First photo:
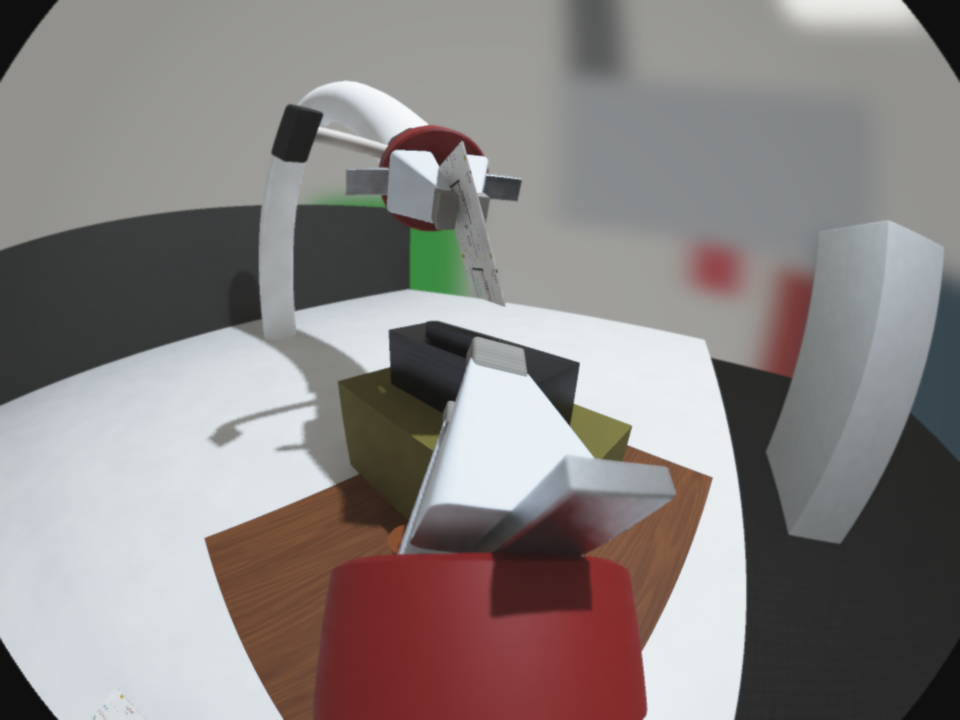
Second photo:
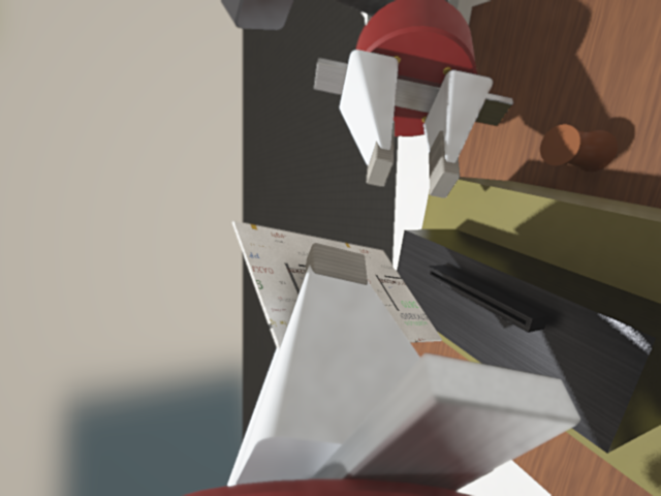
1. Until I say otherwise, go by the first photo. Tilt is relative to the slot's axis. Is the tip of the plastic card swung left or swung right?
It's swung right.

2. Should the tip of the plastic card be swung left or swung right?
It should be swung left.

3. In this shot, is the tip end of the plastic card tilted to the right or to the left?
It's tilted to the right.

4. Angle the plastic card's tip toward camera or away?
toward

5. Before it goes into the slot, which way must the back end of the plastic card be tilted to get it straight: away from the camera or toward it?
The back end must be tilted 2° away from the camera.

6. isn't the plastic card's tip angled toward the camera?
no

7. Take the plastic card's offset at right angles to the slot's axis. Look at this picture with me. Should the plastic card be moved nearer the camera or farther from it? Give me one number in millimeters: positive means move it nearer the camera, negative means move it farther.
-9.4 mm

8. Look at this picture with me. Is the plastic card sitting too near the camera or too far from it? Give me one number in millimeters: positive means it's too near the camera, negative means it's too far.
+9.4 mm

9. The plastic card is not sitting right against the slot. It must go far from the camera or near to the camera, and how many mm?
Far from the camera, by 9.4 mm.

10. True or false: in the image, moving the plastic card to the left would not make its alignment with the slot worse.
True

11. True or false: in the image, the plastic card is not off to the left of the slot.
True

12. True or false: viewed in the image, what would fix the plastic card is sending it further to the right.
False
